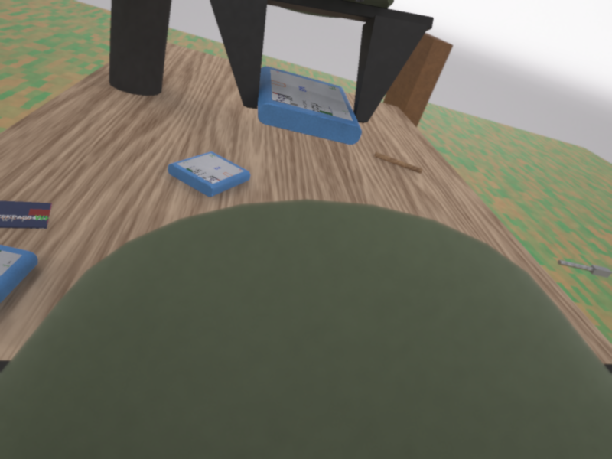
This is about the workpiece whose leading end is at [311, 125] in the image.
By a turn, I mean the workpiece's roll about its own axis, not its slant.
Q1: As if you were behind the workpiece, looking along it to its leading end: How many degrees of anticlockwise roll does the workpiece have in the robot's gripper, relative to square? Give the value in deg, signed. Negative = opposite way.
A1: 7

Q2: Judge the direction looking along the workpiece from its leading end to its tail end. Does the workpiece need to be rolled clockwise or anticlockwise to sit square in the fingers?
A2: anticlockwise

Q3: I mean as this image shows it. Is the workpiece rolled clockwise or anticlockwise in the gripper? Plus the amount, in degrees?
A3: clockwise, 7 deg
